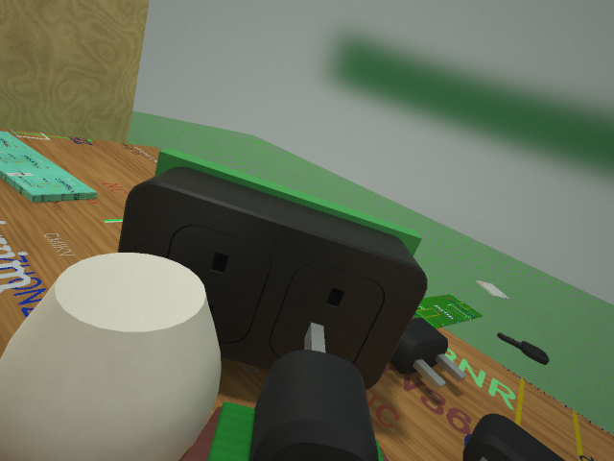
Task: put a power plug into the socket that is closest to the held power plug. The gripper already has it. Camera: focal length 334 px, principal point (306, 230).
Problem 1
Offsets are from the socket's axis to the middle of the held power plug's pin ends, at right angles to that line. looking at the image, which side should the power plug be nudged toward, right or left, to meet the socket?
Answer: right
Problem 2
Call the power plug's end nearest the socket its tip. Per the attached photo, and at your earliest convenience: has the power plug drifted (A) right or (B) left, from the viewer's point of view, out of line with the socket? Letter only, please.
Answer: B
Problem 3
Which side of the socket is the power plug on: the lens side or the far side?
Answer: the lens side
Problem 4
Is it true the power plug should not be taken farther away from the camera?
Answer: No
